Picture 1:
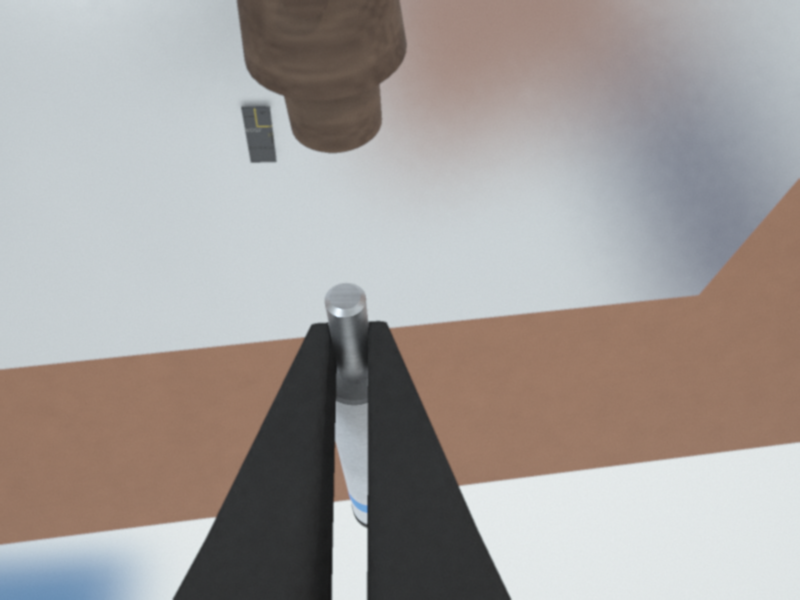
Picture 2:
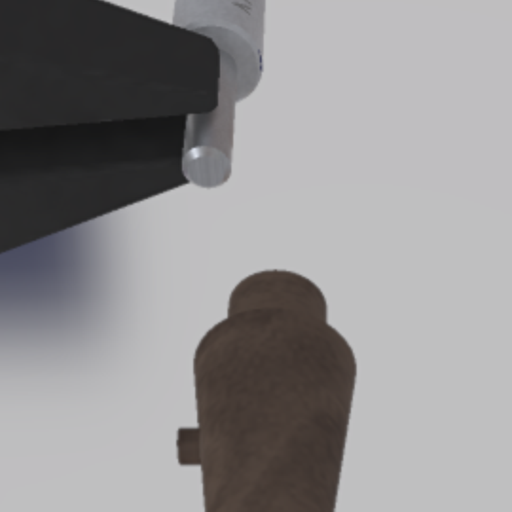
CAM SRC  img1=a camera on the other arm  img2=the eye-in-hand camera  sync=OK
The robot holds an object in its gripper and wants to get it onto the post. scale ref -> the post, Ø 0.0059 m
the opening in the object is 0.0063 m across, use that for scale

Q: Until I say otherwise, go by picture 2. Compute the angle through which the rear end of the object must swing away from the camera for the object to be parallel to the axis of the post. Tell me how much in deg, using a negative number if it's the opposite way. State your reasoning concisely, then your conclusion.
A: If it were straight, the object would be seen about 43° from end-on
It's seen about 41° from end-on
Its rear end leans 43 - 41 = 2° toward the camera, so its leading end points away from the camera
So: +2
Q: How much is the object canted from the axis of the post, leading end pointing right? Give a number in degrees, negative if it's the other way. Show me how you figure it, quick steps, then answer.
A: Leading end at (277, 307)
20 mm back along its center line: (272, 444)
If it were straight, that would be at (274, 448)
The difference has a component of 2.5 px left
At about 10.27 px/mm, that's 2.5 / 10.27 = 0.2 mm
Its rear end leans asin(0.2 / 20) = 1° that way, so its leading end points right
So: +1
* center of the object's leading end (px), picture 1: (336, 123)
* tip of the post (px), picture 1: (344, 296)
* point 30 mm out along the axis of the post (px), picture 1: (319, 122)
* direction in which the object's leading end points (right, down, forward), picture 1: [0.03, 0.56, 0.83]
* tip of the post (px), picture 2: (206, 171)
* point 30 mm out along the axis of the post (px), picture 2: (190, 352)
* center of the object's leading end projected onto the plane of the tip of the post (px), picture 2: (281, 176)
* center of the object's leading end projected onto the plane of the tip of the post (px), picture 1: (351, 247)
